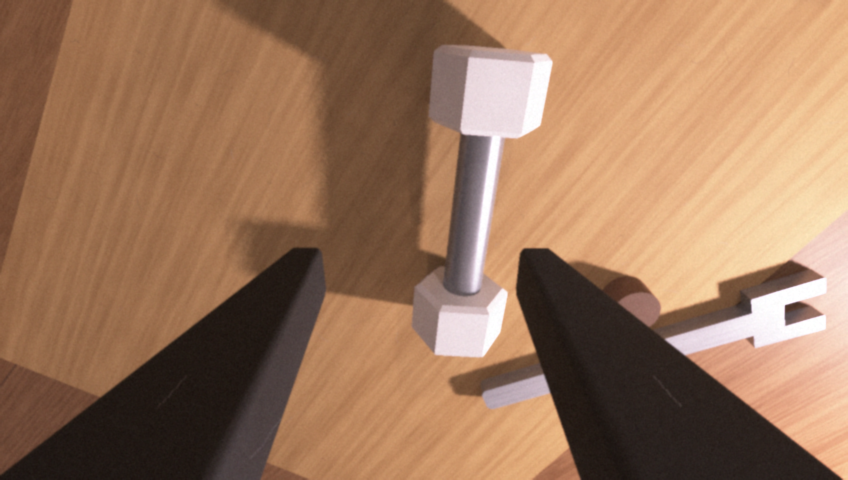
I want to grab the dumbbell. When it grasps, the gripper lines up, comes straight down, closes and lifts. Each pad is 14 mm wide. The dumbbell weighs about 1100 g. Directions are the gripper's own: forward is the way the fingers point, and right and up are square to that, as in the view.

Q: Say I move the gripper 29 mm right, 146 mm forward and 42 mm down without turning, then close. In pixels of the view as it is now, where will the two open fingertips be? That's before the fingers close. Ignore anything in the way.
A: (428, 207) and (510, 207)

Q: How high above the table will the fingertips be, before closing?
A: 19 mm

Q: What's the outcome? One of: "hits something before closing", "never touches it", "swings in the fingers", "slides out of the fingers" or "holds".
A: holds
